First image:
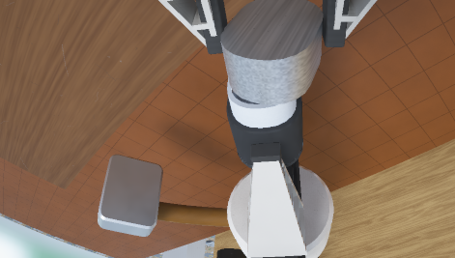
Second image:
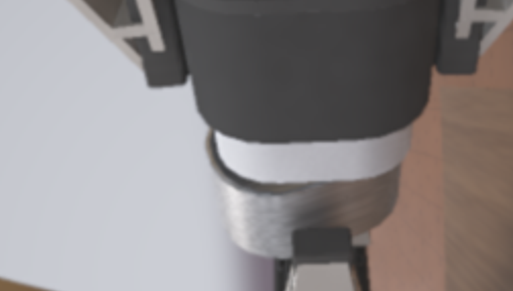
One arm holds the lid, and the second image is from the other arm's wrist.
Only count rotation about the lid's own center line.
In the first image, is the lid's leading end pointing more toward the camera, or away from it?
away
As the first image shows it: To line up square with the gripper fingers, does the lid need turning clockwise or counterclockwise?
counterclockwise
